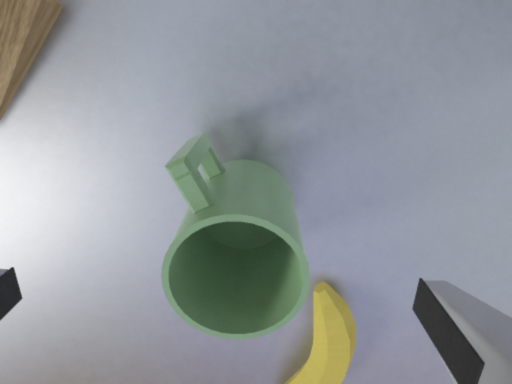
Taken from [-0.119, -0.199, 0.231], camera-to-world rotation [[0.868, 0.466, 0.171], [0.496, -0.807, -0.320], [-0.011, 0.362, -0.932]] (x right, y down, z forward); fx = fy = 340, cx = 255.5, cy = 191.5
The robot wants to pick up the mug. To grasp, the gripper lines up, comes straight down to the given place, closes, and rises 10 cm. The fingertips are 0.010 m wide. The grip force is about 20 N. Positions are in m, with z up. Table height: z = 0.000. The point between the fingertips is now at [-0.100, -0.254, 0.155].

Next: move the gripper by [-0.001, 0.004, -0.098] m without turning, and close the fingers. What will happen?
It's held firmly, and lifts cleanly.

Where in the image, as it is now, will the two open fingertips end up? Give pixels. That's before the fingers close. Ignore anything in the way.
[141, 164] and [341, 170]
